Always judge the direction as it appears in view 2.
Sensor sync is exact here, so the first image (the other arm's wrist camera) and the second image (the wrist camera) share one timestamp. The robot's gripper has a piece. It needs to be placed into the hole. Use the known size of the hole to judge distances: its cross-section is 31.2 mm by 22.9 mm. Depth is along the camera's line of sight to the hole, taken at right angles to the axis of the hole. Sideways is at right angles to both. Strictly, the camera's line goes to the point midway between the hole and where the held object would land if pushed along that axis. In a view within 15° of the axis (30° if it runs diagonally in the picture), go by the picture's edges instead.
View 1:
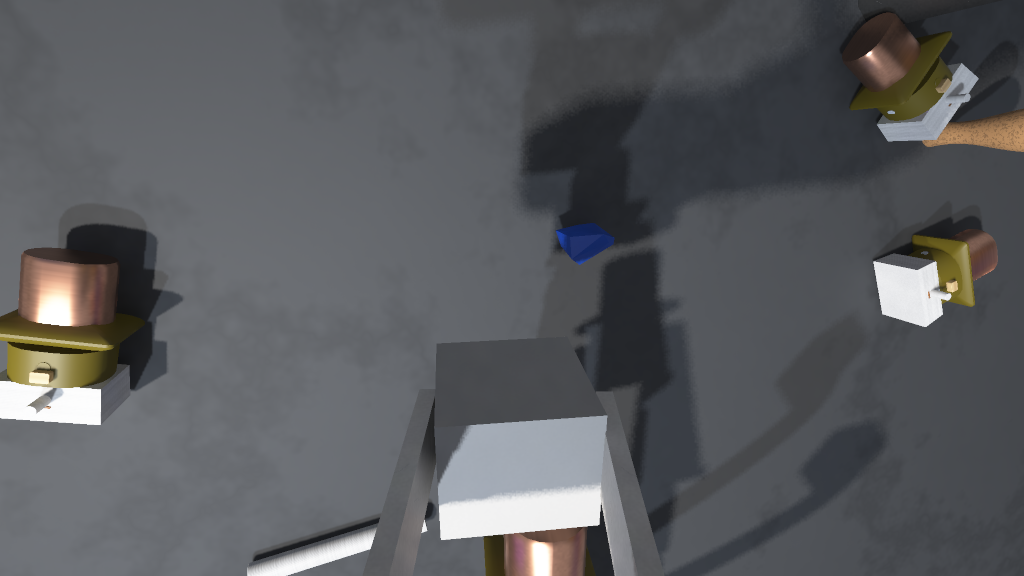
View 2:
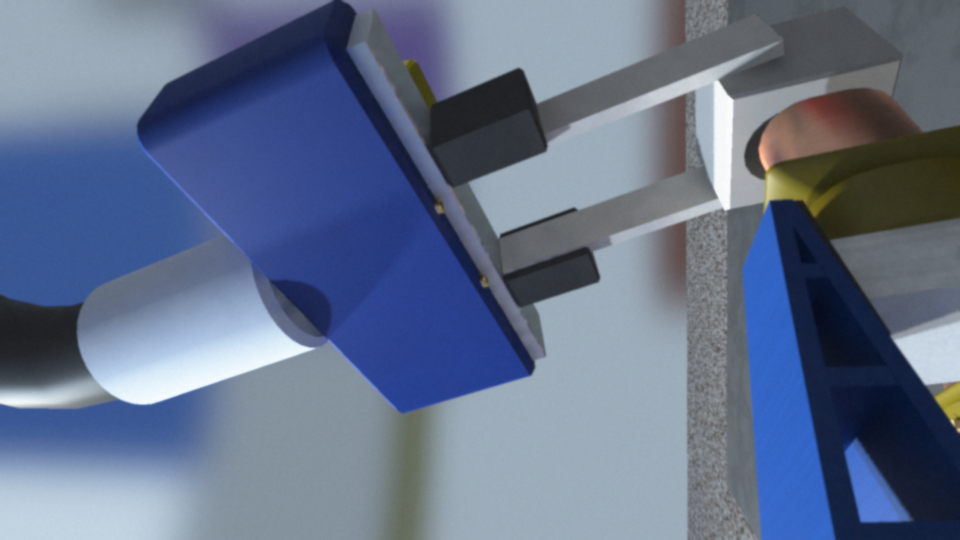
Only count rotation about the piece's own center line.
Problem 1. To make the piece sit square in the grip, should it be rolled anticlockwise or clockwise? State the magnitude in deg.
Clockwise, 14.9°
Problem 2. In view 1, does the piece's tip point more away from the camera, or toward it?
Toward
